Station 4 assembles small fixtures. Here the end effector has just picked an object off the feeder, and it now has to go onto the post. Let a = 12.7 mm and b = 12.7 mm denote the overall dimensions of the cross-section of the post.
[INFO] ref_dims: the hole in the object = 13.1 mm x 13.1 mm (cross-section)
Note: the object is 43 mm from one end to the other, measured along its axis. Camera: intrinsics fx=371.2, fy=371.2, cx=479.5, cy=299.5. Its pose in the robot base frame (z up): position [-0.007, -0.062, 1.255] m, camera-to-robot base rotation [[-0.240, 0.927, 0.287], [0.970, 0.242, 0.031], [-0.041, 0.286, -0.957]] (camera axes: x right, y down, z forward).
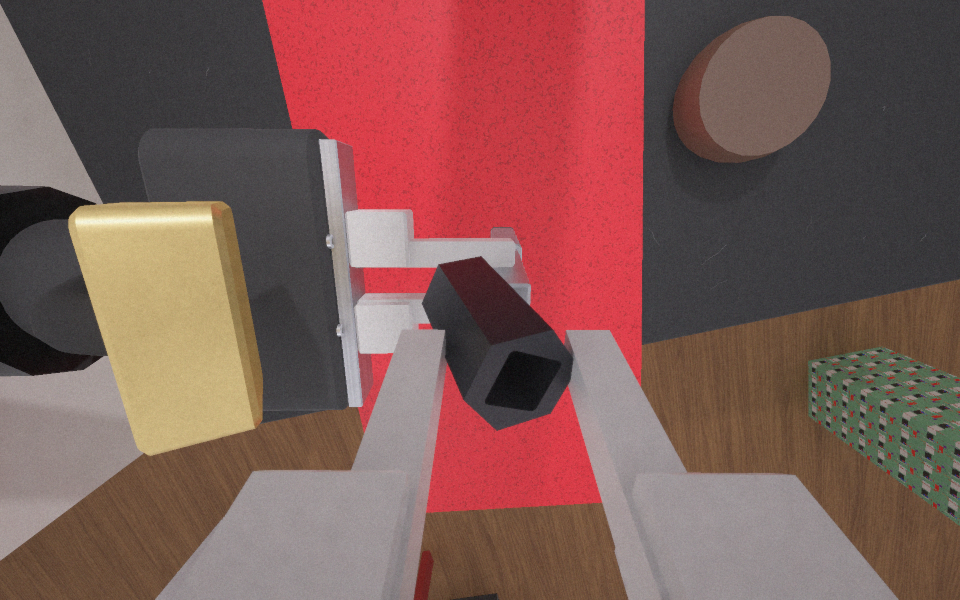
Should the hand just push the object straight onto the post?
No. Tilt the object's back end 22° left and 9° closer to the camera, pivoting on its leading end. Roll it 24° counterclockwise, as seen from its back end. Shift the object 15 mm right and 4 mm farther from the camera. Then guide it straight on.

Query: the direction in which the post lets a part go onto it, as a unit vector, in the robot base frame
[0.00, 0.00, -1.00]

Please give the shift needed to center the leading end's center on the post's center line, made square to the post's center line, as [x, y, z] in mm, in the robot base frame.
[1.1, 15.2, 0.0]

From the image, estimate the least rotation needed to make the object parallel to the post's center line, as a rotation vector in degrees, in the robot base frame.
[23, -5, 0]

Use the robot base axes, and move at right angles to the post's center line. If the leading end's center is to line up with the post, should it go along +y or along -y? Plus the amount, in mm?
+y, 15 mm

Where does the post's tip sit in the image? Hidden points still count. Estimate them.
(510, 303)

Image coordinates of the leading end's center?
(463, 293)

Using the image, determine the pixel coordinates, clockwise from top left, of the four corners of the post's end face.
(493, 287), (528, 287), (526, 319), (493, 319)

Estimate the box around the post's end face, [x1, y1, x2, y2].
[493, 287, 528, 319]

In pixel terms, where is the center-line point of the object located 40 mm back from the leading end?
(517, 373)

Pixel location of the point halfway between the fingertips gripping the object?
(504, 344)

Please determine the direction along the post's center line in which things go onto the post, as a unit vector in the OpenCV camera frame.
[0.04, -0.28, 0.96]

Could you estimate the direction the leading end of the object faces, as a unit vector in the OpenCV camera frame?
[-0.32, -0.43, 0.84]

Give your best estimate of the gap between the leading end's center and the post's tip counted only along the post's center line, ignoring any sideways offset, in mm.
6 mm

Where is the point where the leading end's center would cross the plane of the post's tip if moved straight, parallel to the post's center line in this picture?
(464, 288)

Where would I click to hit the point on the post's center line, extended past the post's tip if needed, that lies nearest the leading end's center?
(511, 309)
